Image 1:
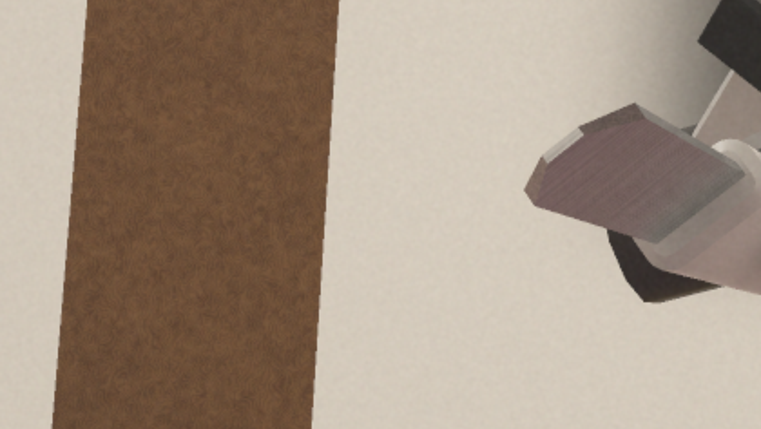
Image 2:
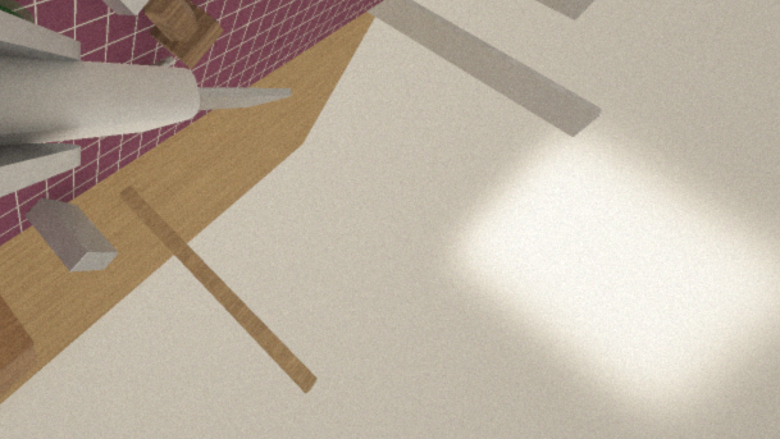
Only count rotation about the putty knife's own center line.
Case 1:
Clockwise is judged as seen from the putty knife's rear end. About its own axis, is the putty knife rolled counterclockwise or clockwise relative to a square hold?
counterclockwise
